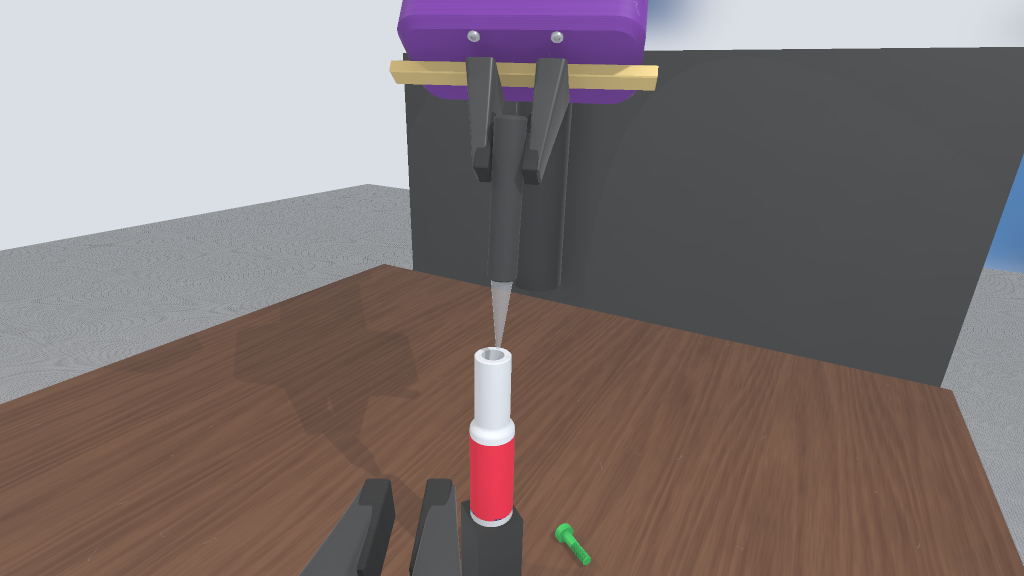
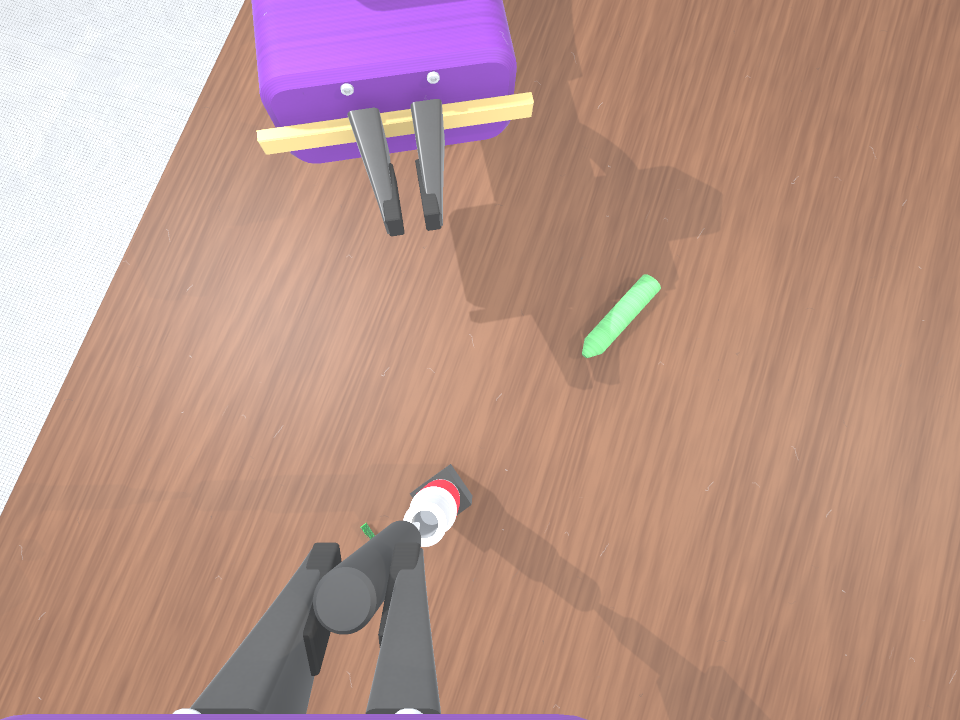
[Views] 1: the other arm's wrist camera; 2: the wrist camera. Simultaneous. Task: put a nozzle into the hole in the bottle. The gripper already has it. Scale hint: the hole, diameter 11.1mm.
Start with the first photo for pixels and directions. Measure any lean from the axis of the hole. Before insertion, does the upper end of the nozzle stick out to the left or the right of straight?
right
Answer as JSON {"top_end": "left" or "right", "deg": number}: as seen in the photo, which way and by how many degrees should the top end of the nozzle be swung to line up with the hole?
{"top_end": "left", "deg": 2}
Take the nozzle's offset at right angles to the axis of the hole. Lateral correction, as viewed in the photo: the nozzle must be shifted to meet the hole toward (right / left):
Left
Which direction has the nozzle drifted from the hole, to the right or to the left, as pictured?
It has drifted to the right.
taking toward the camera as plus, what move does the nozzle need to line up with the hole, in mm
-1 mm
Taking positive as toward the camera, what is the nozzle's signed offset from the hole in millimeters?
+1 mm
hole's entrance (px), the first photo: (493,354)
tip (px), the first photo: (498,348)
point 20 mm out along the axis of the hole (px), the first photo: (493,316)
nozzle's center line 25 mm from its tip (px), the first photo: (500,299)
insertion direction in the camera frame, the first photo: [-0.03, 0.93, 0.36]
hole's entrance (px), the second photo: (424,524)
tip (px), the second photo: (417,524)
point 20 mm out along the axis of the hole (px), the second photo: (419,532)
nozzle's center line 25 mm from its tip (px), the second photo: (407,535)
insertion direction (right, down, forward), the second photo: [0.00, 0.15, 0.99]
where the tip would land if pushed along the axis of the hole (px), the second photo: (418,522)
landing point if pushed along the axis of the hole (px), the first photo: (497,355)
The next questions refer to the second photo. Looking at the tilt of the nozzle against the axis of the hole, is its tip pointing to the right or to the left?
right
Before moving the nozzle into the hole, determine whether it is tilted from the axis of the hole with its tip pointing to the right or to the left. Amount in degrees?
2° right
